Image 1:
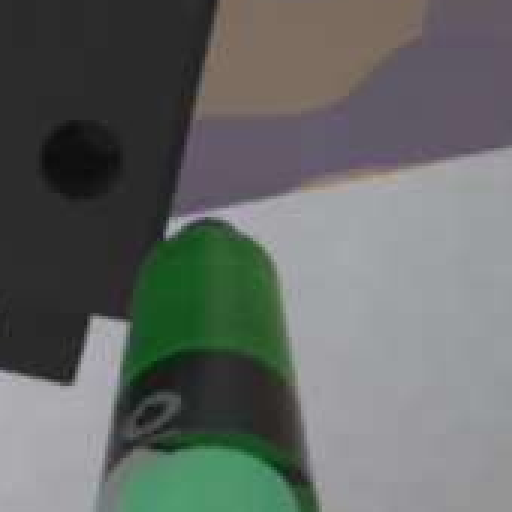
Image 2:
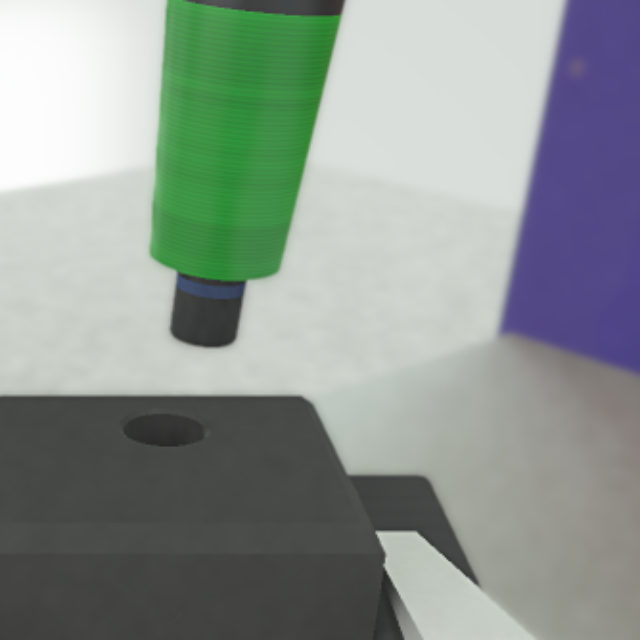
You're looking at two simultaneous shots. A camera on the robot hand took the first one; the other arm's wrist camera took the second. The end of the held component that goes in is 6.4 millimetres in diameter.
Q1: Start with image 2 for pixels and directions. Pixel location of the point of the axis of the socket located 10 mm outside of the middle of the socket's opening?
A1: (169, 314)

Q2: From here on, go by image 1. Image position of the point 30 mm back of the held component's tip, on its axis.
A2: (207, 443)

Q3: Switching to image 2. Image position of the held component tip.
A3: (202, 335)

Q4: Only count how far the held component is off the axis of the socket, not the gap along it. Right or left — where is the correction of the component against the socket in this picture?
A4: Left

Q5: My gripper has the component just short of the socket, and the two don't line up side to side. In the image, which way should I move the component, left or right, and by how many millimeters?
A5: Left, 2.9 mm

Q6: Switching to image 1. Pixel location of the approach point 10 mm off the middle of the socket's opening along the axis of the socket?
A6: (81, 206)

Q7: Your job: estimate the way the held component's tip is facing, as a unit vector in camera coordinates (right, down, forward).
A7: [0.07, -0.64, 0.76]

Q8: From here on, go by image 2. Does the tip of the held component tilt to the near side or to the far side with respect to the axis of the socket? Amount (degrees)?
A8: far side, 1°

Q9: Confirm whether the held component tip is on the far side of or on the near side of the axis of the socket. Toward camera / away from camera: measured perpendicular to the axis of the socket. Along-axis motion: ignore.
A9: far side

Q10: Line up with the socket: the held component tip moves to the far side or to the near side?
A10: near side

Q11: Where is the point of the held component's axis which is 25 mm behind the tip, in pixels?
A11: (246, 49)

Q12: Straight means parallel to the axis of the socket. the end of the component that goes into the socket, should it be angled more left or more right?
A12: right

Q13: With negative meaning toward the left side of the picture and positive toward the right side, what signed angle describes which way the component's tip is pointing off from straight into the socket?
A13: -5°

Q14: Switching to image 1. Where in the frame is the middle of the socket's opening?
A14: (82, 162)

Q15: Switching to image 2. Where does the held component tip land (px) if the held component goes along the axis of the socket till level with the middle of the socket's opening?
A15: (200, 374)

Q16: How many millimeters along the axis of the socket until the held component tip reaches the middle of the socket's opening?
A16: 3.9 mm

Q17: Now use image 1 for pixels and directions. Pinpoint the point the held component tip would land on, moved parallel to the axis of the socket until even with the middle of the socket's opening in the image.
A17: (205, 232)

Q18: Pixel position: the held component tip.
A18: (207, 250)

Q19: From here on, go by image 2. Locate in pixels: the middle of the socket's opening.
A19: (164, 426)
